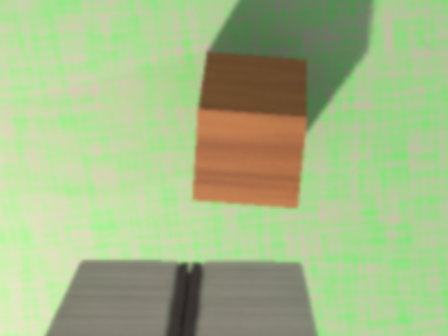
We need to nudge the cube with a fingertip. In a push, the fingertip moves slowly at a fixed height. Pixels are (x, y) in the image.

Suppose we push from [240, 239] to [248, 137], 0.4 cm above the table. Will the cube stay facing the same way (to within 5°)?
Yes
